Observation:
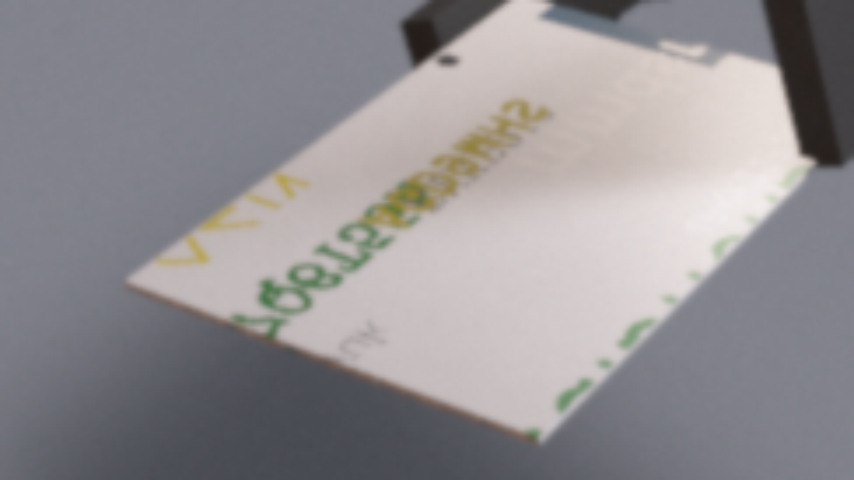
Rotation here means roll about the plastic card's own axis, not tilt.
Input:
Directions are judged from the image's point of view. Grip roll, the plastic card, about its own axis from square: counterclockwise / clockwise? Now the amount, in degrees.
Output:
19° clockwise

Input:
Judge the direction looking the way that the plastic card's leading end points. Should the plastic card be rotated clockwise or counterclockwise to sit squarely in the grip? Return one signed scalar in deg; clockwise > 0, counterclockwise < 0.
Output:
+19

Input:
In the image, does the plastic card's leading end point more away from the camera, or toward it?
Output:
toward
